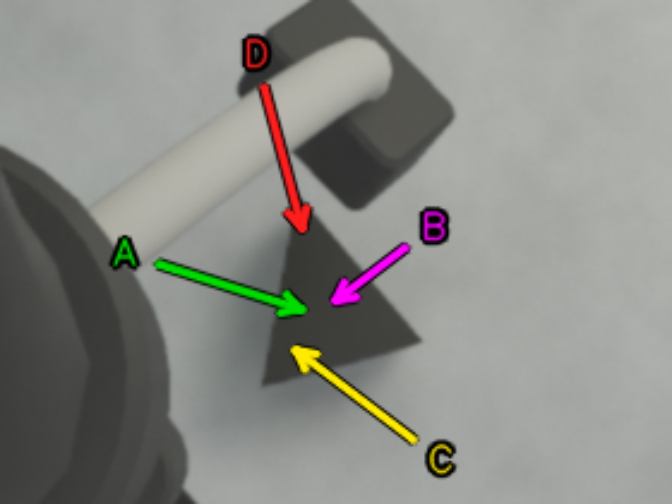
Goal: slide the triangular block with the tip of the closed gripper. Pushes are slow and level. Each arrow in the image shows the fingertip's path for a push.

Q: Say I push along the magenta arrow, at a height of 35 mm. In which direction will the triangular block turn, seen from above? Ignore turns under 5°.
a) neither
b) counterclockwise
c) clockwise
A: a
